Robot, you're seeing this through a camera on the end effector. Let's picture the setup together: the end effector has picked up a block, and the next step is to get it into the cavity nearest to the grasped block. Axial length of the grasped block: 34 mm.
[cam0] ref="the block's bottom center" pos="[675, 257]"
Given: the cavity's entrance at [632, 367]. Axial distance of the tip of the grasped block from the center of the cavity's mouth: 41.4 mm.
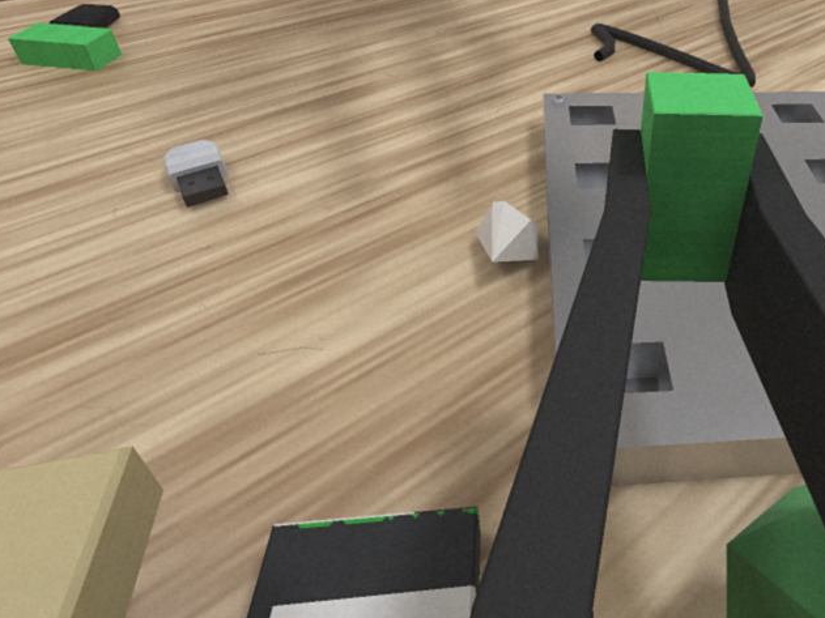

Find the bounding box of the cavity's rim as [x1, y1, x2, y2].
[594, 341, 673, 394]
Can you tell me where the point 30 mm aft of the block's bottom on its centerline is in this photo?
[698, 113]
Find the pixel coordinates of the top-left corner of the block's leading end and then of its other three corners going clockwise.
[630, 233], [712, 234], [725, 283], [635, 281]
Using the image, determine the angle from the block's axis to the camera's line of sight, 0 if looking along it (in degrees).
47°
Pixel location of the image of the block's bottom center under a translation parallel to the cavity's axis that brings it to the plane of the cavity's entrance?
[652, 393]
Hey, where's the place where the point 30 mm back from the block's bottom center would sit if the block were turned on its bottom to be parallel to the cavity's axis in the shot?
[700, 115]
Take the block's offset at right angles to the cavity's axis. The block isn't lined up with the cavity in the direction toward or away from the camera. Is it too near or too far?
Too near
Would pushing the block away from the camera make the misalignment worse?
No
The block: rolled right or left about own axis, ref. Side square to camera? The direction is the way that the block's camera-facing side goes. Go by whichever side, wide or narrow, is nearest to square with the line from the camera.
Right
